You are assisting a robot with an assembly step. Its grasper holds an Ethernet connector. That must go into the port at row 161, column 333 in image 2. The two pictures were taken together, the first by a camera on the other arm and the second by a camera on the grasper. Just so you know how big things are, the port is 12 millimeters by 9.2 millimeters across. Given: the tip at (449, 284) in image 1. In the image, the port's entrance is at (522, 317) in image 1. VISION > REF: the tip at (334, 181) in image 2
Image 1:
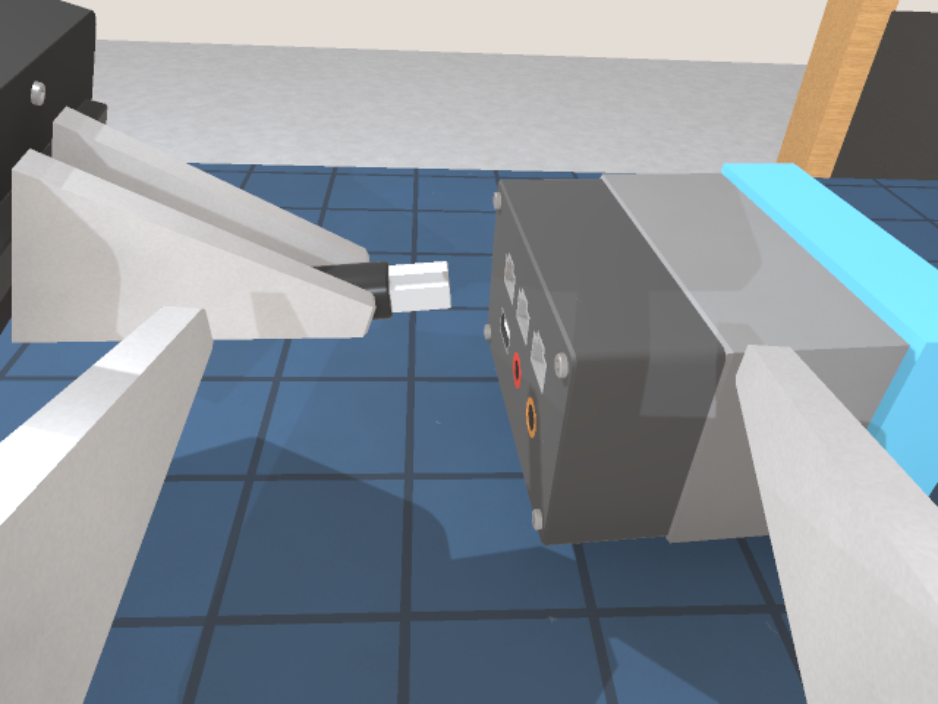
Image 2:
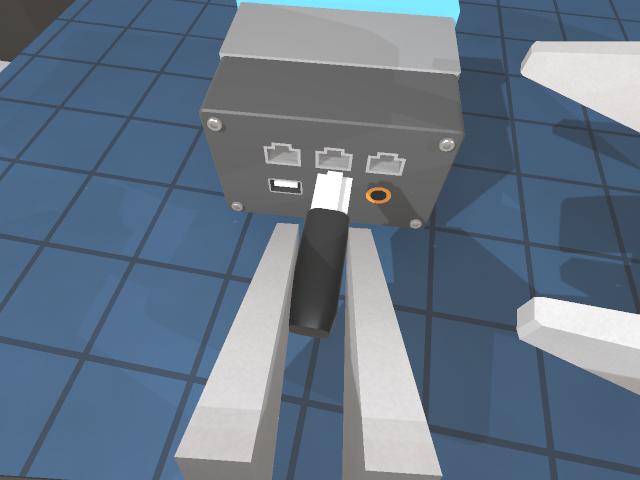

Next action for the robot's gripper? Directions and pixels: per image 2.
Tilt the Ethernet connector's tail end 3° to the right and 5° nearer to the camera, pivoting on its tip. Shift the Ethernet connector 1.3 mm to the left and 12.0 mm further from the camera. Then guide it straight in.
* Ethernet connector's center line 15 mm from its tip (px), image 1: (390, 289)
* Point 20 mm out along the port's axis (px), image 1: (449, 319)
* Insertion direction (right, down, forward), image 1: [0.99, -0.04, 0.13]
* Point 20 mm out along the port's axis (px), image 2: (328, 200)
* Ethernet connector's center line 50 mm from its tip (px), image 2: (309, 325)
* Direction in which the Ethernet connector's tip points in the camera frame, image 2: [0.16, -0.88, 0.45]
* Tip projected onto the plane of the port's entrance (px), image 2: (339, 138)
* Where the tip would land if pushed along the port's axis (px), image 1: (528, 282)

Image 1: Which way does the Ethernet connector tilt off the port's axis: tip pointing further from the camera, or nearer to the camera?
Nearer

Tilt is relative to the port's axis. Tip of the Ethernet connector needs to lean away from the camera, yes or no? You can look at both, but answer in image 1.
Yes
